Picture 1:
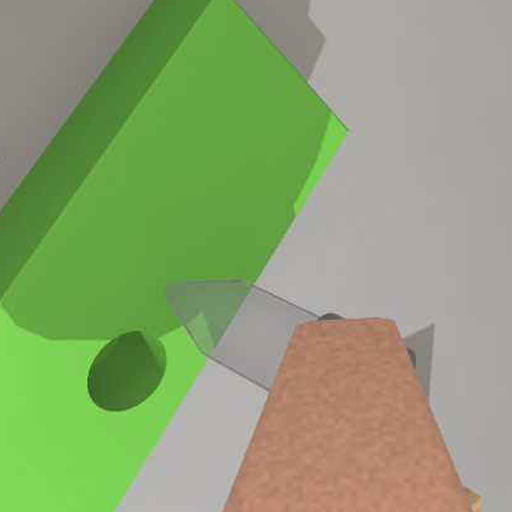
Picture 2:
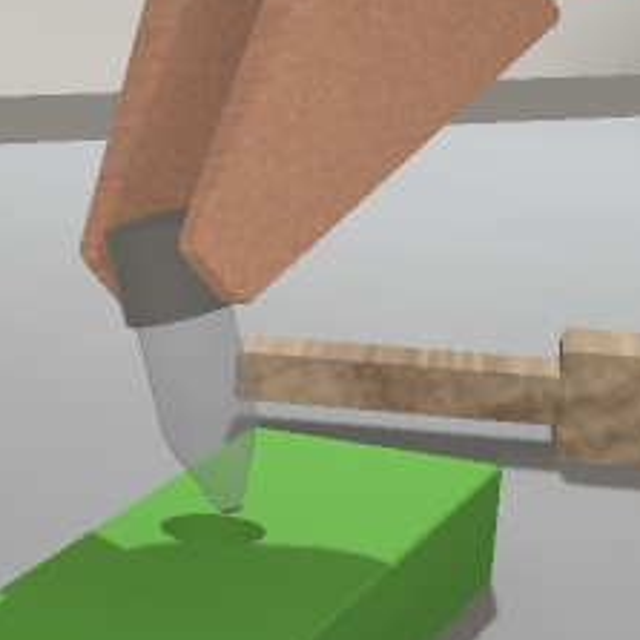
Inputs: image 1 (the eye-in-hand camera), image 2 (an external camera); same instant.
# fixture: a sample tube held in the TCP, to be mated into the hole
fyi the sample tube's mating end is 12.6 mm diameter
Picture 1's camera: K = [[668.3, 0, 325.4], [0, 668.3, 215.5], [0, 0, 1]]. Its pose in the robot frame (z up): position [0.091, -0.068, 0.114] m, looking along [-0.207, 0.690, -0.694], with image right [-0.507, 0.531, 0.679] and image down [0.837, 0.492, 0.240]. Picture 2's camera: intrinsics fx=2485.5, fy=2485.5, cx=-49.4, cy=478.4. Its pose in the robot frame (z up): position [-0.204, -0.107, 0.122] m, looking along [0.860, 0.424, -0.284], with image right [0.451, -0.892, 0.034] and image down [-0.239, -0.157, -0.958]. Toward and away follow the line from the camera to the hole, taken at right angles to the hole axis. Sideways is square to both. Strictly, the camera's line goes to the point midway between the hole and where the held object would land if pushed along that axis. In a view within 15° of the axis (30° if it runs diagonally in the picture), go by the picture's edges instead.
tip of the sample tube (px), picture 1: x=171, y=289
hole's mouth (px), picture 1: x=128, y=371
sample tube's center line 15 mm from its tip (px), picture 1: x=245, y=328
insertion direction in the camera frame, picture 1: [-0.68, -0.24, 0.69]
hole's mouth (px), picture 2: x=212, y=529
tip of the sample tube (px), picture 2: x=230, y=510
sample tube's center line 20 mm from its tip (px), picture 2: x=195, y=364
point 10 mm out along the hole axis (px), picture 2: x=217, y=459
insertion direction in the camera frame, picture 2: [-0.03, 0.96, 0.28]
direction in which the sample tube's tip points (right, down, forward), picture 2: [0.25, 0.95, 0.19]
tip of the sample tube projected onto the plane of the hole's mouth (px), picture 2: x=226, y=568
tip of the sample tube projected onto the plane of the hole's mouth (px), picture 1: x=146, y=274
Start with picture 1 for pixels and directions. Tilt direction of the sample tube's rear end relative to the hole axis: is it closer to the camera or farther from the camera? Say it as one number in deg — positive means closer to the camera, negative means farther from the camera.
-16
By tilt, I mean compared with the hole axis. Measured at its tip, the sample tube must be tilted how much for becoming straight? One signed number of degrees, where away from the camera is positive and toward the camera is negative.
+16°
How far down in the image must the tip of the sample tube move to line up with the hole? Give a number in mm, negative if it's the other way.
14.3
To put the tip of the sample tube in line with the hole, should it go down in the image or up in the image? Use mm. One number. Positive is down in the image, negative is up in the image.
14.3
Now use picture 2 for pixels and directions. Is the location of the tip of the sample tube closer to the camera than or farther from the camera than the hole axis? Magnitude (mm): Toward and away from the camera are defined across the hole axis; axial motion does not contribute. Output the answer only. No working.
17.0 mm closer
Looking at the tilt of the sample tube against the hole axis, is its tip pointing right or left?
right
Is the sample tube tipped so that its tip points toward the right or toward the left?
Its tip points toward the right.
